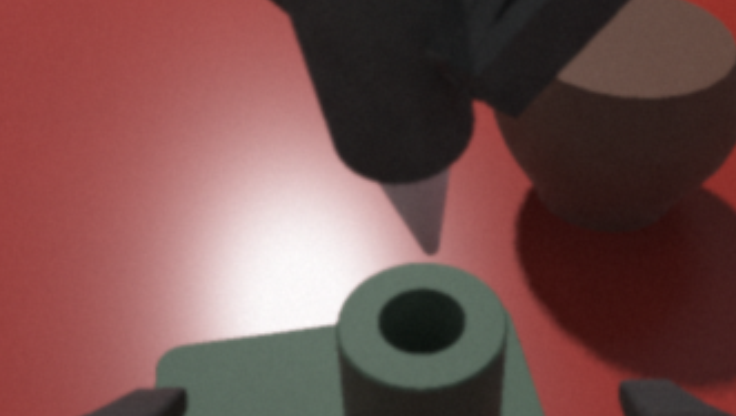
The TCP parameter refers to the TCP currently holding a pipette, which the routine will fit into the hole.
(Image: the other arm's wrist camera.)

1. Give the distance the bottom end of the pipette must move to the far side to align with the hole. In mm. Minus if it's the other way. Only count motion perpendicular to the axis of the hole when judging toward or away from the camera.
+2.1
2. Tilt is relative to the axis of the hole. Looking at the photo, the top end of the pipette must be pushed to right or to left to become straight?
right
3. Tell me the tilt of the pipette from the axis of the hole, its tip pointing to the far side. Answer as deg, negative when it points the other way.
+17
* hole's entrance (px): (422, 320)
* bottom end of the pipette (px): (431, 248)
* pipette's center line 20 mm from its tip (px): (408, 148)
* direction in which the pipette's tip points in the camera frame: [0.08, 0.56, 0.82]
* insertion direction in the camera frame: [-0.02, 0.78, 0.63]
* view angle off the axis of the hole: 42°
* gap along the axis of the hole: 14.8 mm
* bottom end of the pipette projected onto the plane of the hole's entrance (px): (431, 332)
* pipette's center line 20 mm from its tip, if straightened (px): (431, 107)
